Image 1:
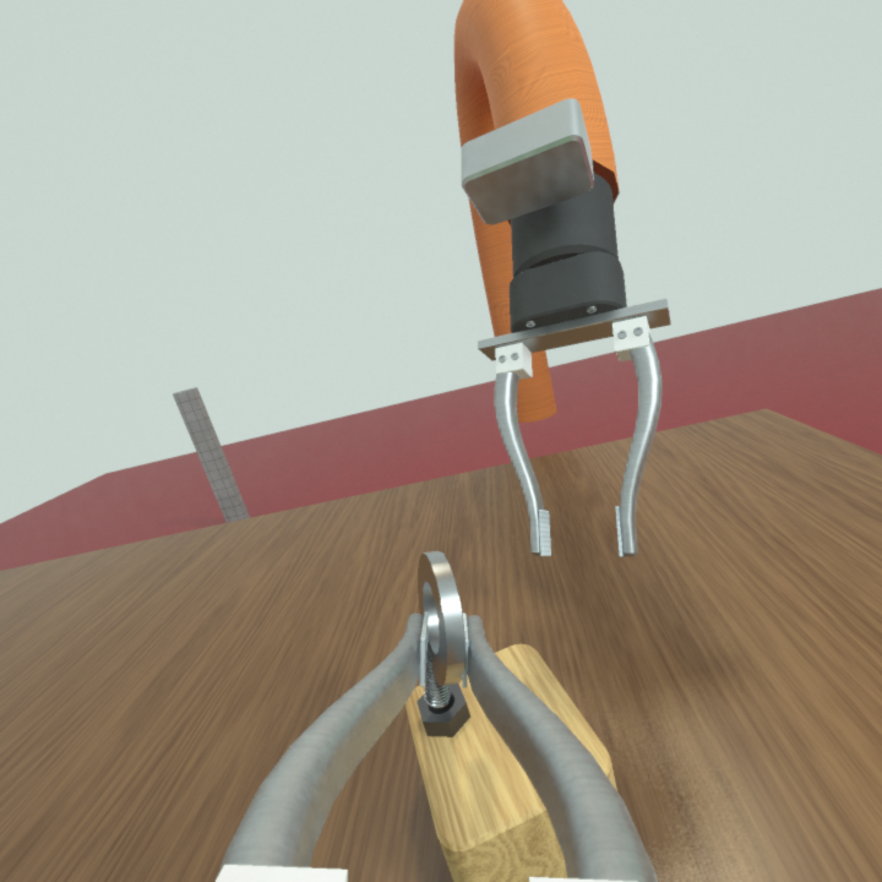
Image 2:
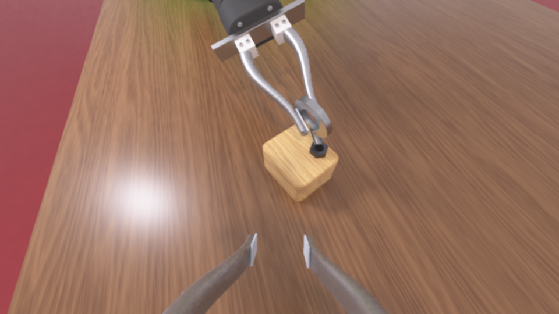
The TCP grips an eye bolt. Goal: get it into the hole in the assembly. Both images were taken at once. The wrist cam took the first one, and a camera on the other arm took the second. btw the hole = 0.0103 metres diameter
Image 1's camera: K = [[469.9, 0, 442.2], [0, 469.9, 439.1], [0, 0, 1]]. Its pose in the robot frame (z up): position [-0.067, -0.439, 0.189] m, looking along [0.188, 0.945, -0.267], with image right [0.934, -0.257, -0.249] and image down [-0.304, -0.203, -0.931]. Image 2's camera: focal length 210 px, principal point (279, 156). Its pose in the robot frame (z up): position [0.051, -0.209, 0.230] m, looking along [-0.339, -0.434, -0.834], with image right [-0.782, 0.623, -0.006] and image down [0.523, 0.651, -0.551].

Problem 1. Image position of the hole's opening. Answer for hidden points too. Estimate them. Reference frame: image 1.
(441, 701)
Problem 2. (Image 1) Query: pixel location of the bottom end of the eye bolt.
(437, 697)
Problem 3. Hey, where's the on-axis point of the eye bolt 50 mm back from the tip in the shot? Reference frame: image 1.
(439, 586)
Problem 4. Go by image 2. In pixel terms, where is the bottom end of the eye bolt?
(318, 140)
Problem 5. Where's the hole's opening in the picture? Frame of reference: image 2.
(319, 147)
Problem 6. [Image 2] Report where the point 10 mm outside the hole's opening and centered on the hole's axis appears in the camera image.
(320, 141)
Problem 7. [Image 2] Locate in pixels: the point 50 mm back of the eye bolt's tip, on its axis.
(310, 108)
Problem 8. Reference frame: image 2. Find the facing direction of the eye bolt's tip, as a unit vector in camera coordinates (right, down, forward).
[0.28, 0.50, 0.82]
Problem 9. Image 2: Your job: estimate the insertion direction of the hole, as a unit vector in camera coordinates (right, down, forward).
[0.01, 0.55, 0.83]
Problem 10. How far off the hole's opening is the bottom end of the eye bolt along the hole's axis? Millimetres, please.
6.6 mm
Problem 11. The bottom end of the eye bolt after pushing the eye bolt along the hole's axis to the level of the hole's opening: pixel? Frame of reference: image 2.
(317, 144)
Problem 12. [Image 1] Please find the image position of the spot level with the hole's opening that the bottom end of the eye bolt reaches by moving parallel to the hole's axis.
(441, 710)
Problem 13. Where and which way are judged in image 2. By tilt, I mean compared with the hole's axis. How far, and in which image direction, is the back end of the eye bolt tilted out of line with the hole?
15° to the left
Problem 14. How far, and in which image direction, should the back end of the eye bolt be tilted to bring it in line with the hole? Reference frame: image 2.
15° to the right
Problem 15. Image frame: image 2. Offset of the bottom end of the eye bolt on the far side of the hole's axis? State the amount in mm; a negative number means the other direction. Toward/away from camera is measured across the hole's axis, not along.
3.1
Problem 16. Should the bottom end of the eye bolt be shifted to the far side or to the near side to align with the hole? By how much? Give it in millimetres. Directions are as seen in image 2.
Near side, 3.1 mm
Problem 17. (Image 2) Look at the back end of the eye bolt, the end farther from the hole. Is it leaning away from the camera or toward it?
Toward it
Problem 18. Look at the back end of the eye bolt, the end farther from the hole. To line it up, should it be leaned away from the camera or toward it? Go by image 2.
Away
